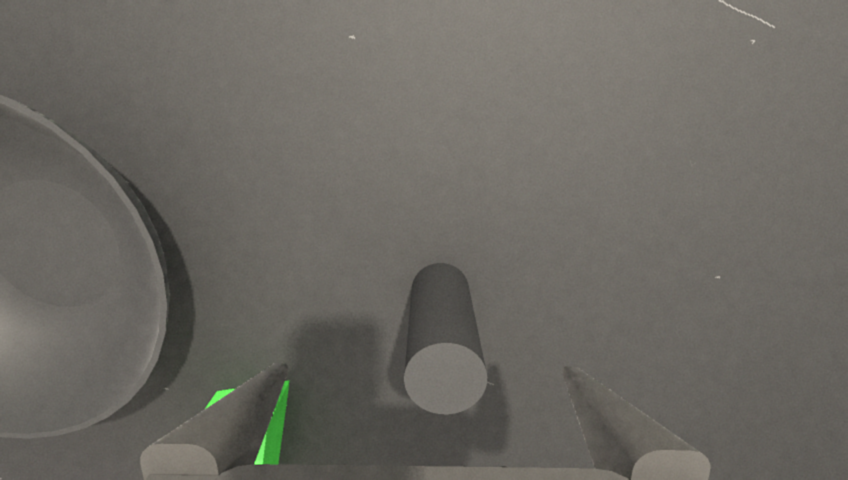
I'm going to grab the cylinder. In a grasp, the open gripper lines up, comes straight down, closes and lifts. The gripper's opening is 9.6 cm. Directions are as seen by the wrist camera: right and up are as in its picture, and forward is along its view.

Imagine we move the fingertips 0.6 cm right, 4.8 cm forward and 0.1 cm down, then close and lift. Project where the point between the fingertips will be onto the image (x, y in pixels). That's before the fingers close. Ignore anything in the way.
[438, 343]

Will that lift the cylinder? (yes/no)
yes

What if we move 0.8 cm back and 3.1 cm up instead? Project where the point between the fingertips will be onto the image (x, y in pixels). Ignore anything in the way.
[425, 282]

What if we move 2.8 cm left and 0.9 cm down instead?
[346, 395]

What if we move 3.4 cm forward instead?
[425, 347]
